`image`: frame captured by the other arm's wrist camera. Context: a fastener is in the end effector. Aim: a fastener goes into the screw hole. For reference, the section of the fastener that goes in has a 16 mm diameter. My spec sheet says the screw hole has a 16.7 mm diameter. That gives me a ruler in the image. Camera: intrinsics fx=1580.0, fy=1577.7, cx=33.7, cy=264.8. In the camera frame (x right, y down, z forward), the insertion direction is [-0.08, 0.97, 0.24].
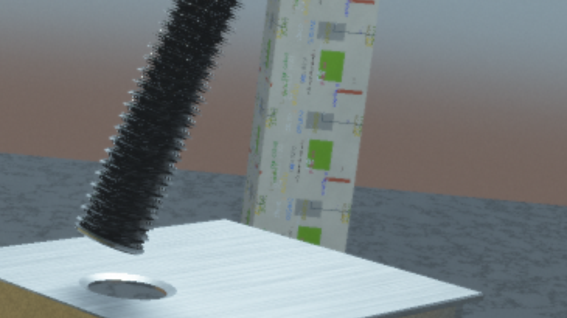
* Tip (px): (108, 240)
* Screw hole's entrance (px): (127, 286)
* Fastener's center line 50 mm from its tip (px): (201, 15)
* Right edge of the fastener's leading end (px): (140, 253)
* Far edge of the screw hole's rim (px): (128, 276)
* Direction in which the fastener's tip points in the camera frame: [-0.37, 0.91, 0.19]
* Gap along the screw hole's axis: 9.4 mm
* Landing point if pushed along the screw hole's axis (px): (103, 284)
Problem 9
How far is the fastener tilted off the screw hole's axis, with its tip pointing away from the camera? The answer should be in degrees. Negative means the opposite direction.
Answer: -3.8
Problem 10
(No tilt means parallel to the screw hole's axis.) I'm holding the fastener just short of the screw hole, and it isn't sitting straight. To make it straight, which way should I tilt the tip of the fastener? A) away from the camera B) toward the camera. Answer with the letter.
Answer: A
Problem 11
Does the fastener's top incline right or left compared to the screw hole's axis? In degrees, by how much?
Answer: Right, 16.6°
